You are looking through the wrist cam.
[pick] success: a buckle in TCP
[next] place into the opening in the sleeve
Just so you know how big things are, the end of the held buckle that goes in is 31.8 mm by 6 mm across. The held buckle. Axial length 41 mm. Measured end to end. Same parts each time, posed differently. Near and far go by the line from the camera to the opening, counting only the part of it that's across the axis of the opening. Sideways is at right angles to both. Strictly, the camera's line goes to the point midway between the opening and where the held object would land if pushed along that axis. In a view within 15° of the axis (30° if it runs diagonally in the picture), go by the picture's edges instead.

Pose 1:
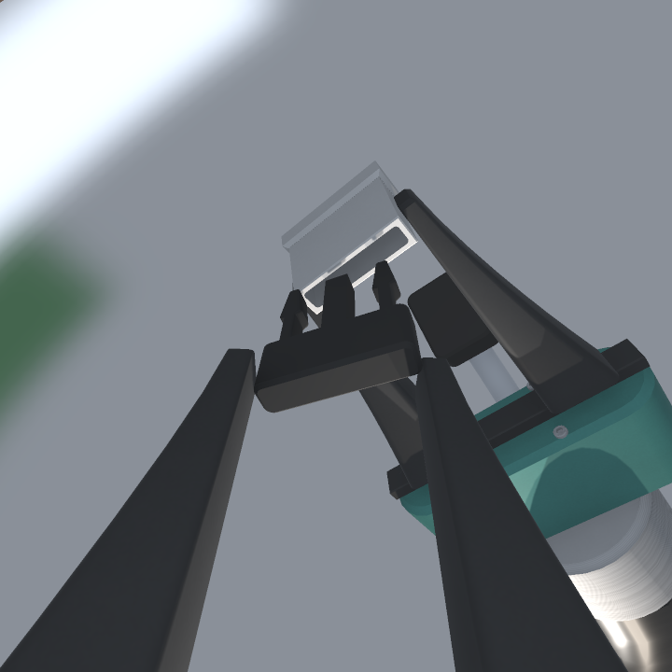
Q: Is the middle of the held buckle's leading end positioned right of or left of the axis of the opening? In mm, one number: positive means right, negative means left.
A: -5
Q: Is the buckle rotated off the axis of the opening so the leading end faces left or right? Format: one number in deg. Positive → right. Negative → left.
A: 8
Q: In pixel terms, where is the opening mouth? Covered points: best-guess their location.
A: (355, 268)
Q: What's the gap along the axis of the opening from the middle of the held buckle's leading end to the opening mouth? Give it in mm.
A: 2 mm

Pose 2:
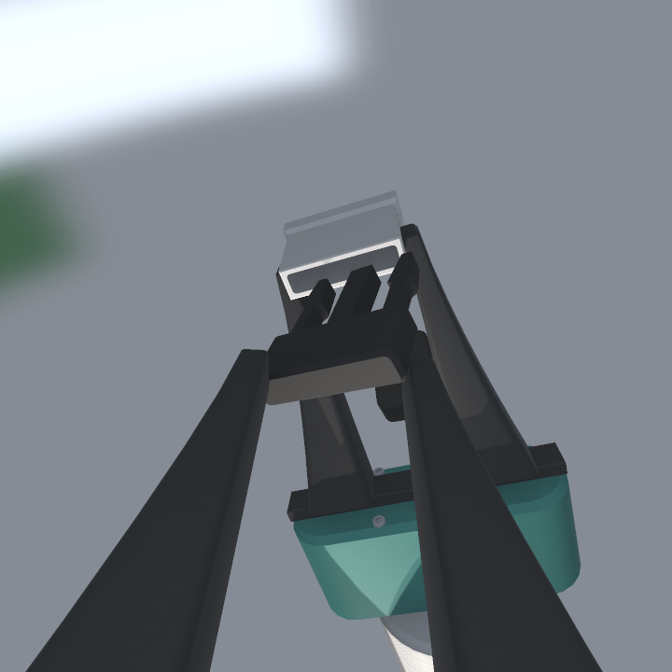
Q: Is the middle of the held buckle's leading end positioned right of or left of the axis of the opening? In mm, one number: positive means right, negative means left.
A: 7
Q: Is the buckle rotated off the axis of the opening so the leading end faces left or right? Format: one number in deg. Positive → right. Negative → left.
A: 14
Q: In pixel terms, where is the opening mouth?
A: (343, 270)
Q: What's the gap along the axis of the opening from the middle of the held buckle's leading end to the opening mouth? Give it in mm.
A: 7 mm

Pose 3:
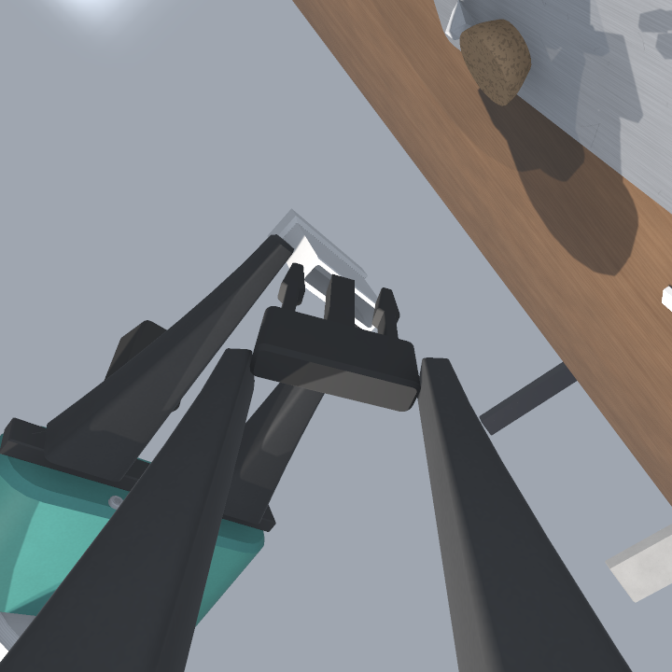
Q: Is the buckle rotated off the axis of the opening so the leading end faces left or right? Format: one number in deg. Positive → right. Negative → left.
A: 16
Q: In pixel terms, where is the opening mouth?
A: (345, 298)
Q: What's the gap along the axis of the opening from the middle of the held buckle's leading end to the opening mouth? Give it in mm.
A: 16 mm

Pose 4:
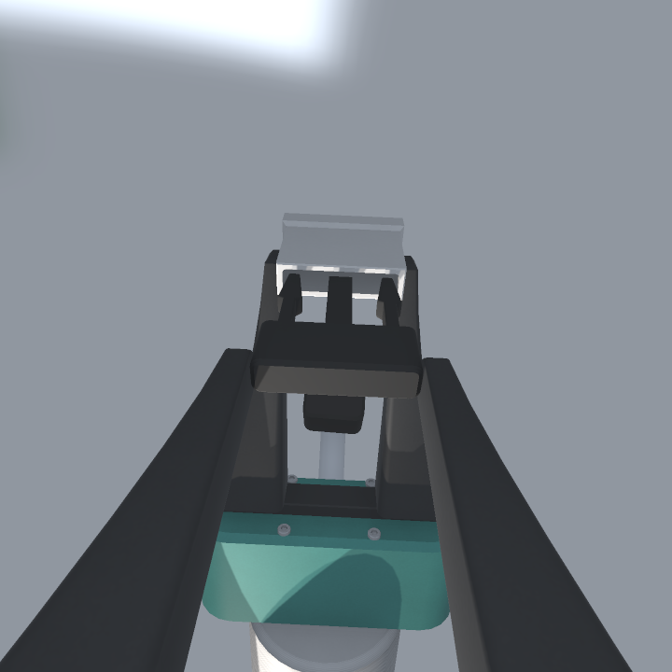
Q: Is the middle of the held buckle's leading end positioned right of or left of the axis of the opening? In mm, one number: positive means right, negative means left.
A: 0
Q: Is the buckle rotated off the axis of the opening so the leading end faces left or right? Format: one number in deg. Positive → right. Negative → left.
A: 0
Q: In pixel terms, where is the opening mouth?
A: (340, 282)
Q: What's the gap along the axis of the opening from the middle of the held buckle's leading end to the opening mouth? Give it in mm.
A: 2 mm

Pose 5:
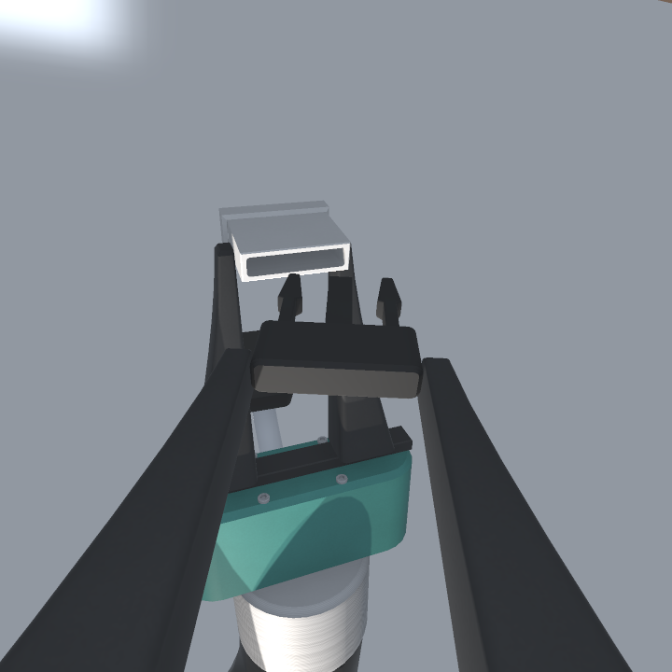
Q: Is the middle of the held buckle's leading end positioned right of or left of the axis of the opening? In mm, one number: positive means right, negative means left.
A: 7
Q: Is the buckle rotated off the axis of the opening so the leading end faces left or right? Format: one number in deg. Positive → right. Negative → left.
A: 17
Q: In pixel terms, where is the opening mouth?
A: (297, 262)
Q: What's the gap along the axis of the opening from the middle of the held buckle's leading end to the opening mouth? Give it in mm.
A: 26 mm

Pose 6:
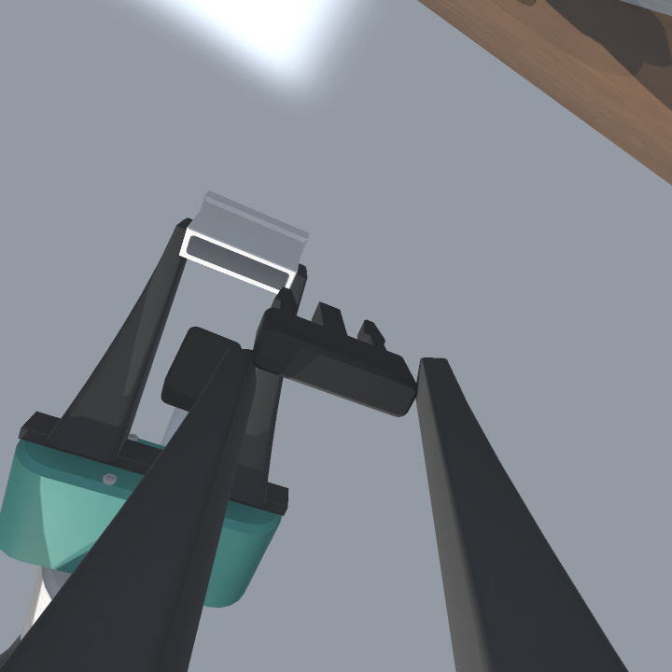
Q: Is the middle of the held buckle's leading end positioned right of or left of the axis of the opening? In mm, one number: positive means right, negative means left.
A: 28
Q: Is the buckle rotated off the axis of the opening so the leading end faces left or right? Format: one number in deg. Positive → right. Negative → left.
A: -2
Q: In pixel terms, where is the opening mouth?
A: (238, 263)
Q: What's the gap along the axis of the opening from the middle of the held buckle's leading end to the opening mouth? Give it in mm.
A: 21 mm

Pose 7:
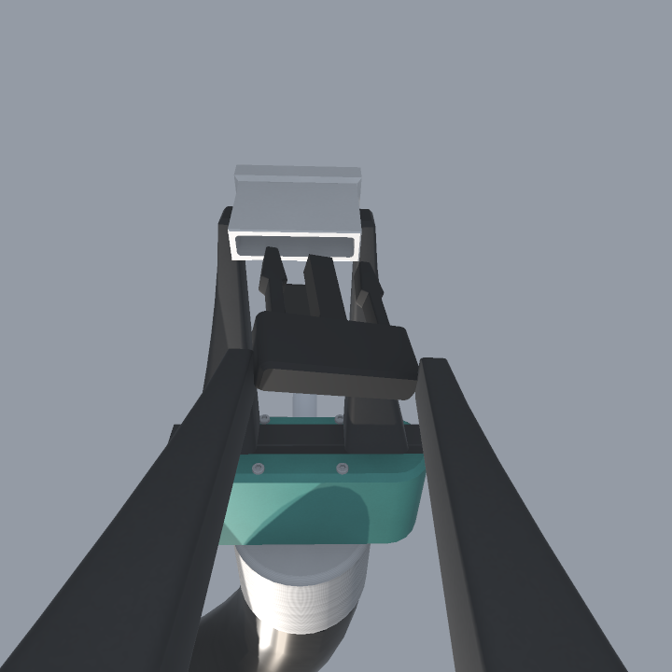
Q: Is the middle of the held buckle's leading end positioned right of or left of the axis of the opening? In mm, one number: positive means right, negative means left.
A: 6
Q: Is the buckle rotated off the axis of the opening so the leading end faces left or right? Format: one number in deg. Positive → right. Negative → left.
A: -7
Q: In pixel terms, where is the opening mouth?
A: (295, 246)
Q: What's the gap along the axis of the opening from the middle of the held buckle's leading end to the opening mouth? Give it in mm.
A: 7 mm
